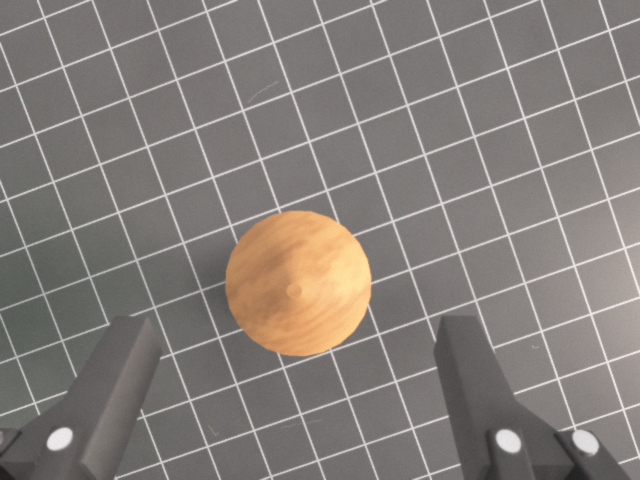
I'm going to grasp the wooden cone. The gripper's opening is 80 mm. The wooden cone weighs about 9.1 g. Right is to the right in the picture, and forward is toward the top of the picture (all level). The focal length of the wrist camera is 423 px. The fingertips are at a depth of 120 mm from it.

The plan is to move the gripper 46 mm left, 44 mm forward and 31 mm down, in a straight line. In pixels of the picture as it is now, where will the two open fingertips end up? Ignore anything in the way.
(61, 188) and (284, 186)

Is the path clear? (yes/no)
yes

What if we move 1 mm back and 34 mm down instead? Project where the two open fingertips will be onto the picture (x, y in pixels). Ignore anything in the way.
(193, 314) and (413, 313)

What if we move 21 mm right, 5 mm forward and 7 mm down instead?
(233, 314) and (502, 314)

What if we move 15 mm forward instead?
(155, 283) and (437, 281)

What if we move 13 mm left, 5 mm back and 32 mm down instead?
(156, 324) and (377, 323)
